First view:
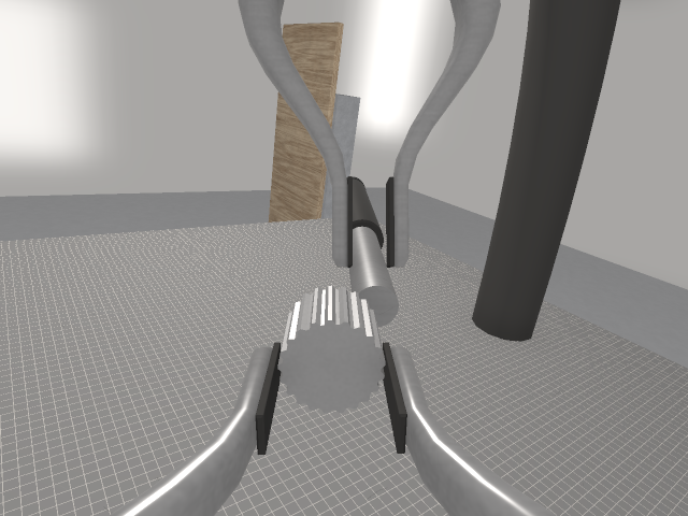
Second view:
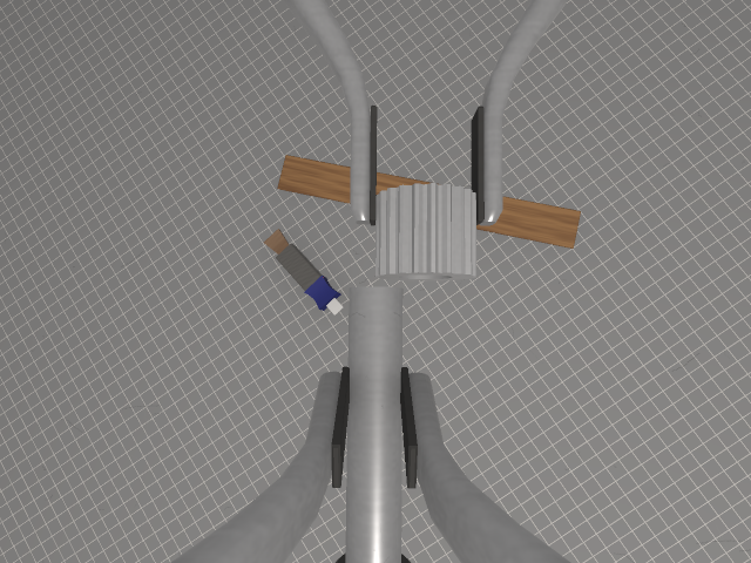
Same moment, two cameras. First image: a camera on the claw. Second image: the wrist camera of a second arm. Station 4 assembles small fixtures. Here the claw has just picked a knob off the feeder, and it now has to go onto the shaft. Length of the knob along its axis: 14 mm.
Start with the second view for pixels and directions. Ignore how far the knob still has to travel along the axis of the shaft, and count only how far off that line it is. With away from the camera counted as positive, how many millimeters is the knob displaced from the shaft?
3.7 mm
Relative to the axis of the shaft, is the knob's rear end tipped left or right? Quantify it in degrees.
0.0°
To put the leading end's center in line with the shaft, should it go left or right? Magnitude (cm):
0.82 cm left
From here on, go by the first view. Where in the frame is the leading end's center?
(331, 327)
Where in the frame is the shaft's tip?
(375, 306)
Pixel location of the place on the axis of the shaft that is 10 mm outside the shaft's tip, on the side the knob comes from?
(381, 331)
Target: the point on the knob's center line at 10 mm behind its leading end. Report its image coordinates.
(331, 355)
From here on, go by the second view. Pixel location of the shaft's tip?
(375, 288)
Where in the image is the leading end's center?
(425, 277)
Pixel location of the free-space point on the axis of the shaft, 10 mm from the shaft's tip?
(376, 227)
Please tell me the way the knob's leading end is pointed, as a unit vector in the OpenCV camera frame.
[-0.01, 1.00, -0.08]
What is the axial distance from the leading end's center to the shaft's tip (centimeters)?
0.22
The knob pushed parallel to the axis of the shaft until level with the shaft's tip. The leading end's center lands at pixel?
(425, 290)
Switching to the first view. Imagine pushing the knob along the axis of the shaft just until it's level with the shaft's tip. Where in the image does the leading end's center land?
(331, 322)
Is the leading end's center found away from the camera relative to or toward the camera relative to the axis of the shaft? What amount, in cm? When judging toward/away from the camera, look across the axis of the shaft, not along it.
0.23 cm away
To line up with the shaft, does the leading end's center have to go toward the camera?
yes
